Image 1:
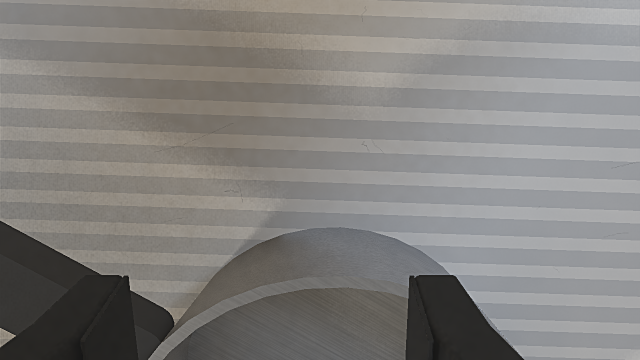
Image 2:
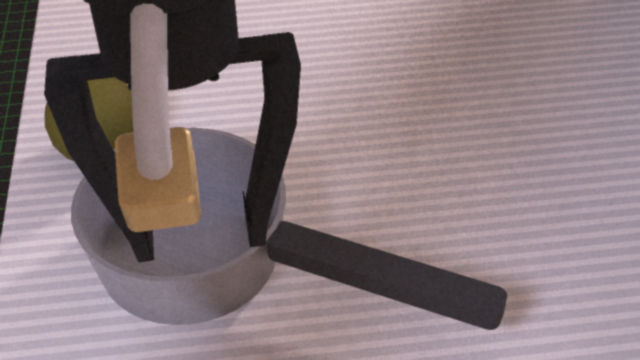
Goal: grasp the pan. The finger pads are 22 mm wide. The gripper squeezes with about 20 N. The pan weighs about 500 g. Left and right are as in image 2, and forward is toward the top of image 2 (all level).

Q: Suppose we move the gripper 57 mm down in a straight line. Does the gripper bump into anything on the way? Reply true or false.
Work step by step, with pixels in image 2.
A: Path of the gripper's tip: (200, 238) to (211, 305)
Height above the table: 103 mm to 45 mm
Nothing is in the way.
Answer: false
